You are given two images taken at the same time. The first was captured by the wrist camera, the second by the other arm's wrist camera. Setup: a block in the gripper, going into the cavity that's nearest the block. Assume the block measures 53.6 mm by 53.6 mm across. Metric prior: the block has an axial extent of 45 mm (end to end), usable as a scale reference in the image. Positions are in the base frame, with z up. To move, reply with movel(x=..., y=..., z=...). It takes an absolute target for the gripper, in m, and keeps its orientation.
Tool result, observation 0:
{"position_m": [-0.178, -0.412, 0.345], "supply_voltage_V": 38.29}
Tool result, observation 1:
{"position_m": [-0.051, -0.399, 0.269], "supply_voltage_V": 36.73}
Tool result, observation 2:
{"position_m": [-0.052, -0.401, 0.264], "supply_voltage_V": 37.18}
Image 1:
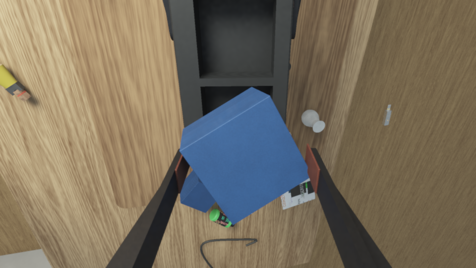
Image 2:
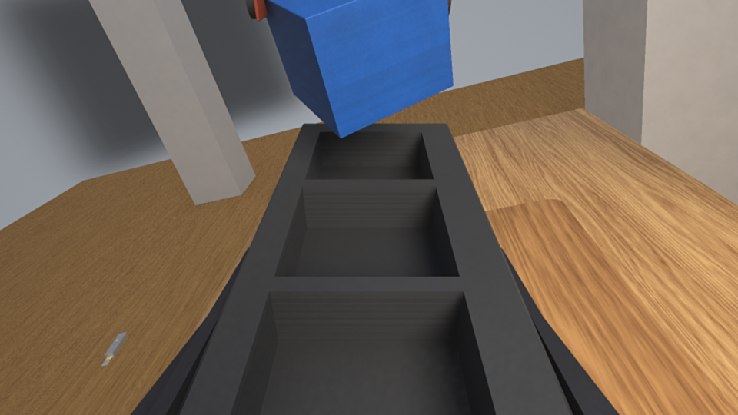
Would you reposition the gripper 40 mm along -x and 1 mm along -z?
movel(x=-0.092, y=-0.401, z=0.263)
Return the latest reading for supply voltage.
37.18 V
